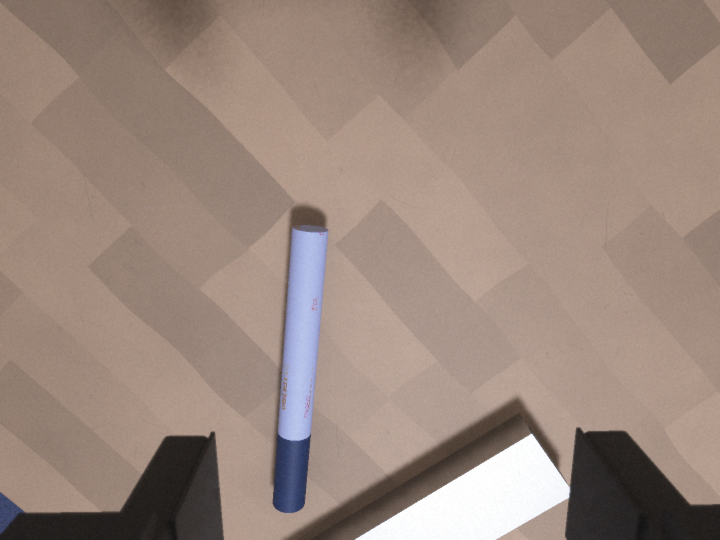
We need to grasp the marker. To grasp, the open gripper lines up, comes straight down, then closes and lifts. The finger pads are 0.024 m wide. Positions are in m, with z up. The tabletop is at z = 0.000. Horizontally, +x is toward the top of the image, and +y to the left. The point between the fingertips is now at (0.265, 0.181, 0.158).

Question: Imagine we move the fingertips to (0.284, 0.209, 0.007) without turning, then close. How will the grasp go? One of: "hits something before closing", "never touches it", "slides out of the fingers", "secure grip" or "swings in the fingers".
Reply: secure grip

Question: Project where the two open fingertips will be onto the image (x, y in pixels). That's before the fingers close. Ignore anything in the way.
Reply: (233, 234) and (384, 233)

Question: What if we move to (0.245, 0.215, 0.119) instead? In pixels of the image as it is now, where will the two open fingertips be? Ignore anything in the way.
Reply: (131, 462) and (381, 459)

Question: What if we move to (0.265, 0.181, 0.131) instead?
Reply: (246, 415) and (527, 412)

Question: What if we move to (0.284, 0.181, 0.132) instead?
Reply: (241, 341) and (535, 338)

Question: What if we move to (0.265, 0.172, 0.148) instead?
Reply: (278, 456) and (599, 453)

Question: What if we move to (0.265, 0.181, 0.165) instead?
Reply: (210, 512) and (584, 507)

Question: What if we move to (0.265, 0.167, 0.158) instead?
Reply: (298, 486) and (647, 482)

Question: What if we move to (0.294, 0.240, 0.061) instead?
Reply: (107, 234) and (301, 232)
